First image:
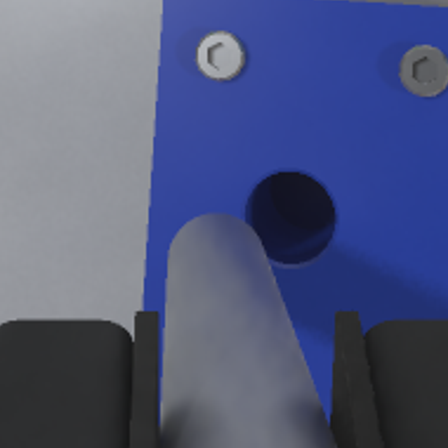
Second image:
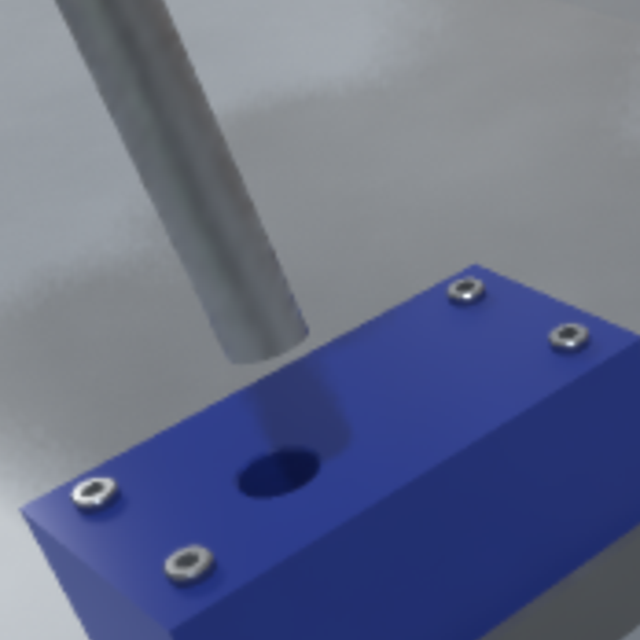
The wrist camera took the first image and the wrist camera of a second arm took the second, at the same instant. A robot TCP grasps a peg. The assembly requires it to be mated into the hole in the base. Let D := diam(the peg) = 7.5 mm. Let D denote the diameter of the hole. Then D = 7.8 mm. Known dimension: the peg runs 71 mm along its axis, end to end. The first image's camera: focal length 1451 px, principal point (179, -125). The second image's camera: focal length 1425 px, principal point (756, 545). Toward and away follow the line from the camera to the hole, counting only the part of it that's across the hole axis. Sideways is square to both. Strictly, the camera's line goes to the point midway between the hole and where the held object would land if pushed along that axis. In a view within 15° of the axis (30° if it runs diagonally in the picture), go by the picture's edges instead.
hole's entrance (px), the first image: (289, 218)
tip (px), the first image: (216, 262)
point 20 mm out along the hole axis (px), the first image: (263, 256)
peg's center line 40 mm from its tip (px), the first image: (238, 399)
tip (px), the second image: (268, 344)
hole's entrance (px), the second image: (278, 471)
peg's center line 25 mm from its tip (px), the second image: (139, 65)
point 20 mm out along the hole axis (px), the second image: (208, 288)
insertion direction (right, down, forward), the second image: [0.09, 0.76, 0.64]
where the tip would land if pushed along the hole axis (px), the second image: (316, 477)
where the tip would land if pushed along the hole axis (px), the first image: (241, 233)
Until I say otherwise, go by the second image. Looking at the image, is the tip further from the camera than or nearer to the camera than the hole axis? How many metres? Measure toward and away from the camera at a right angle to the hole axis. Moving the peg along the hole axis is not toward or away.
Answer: nearer, 0.0031 m
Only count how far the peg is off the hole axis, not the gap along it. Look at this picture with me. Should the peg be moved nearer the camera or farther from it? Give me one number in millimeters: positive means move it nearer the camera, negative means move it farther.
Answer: -3.1 mm
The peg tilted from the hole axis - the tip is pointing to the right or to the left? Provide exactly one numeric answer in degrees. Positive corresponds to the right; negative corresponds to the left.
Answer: +4
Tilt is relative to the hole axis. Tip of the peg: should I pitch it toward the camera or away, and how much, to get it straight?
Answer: Away, 9°
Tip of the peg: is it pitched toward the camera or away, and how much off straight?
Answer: Toward, 9°
